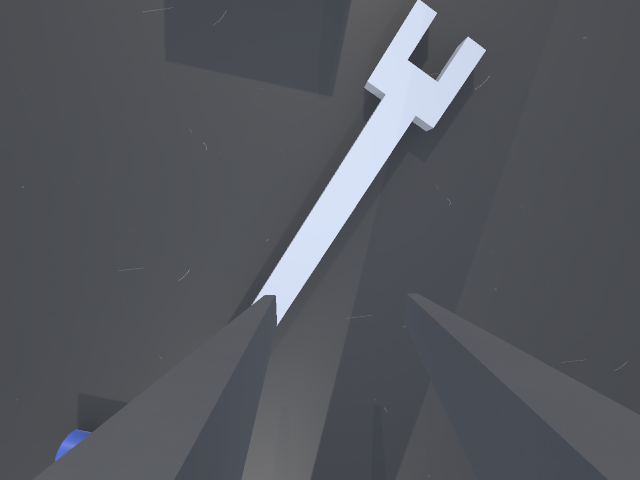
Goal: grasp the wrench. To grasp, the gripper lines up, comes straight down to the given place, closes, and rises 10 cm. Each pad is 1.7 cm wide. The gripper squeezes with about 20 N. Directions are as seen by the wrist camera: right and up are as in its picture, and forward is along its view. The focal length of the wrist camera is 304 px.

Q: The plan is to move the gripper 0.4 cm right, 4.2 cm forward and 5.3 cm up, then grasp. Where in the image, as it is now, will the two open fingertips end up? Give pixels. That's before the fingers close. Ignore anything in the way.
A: [292, 211] and [392, 210]

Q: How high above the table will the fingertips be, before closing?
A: 2.1 cm

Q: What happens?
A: The fingers miss it, and close on air.
